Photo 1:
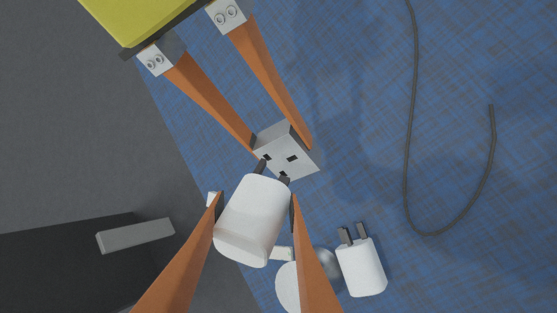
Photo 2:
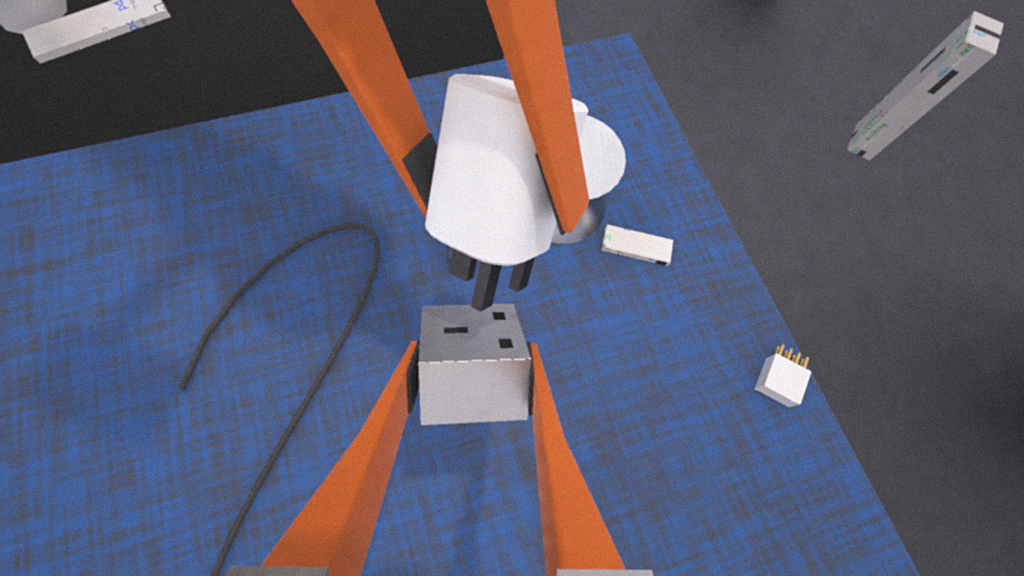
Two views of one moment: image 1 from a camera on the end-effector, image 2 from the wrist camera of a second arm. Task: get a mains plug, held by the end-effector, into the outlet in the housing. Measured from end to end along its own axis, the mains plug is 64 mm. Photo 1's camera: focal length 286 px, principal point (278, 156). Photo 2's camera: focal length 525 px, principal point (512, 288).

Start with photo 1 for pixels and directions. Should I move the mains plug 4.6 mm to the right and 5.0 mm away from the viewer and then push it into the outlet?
Not yet. Tilt the mains plug's back end 11° to the right and 3° toward the viewer, pivoting on its tip. Roll it 40° anticlockwise, as seen from its back end. Then make that move, and guide it straight in.
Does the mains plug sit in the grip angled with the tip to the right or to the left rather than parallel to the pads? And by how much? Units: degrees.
Right, 20°
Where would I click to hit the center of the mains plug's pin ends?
(275, 174)
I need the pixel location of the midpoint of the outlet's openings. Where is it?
(284, 161)
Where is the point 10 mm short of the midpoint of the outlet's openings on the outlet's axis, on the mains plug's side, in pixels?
(282, 170)
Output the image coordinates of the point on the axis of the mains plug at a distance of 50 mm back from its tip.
(248, 230)
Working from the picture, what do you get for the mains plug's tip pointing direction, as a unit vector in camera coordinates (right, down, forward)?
[0.34, -0.66, 0.67]
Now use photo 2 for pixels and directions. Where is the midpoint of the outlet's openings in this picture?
(476, 329)
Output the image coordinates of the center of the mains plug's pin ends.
(477, 285)
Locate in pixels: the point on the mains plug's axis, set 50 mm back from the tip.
(510, 139)
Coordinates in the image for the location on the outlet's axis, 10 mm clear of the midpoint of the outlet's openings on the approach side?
(476, 304)
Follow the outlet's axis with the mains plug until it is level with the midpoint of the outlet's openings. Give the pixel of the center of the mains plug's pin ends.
(477, 338)
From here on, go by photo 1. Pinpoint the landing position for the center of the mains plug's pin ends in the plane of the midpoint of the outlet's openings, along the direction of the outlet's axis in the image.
(279, 156)
